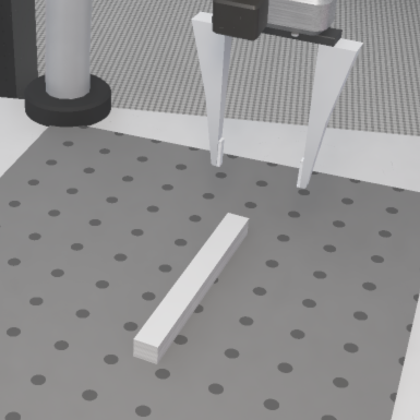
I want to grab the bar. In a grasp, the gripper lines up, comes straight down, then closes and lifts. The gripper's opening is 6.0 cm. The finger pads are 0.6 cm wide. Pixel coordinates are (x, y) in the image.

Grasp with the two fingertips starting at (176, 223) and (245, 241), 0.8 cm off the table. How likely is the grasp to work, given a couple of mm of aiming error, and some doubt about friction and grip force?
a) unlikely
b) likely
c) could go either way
b
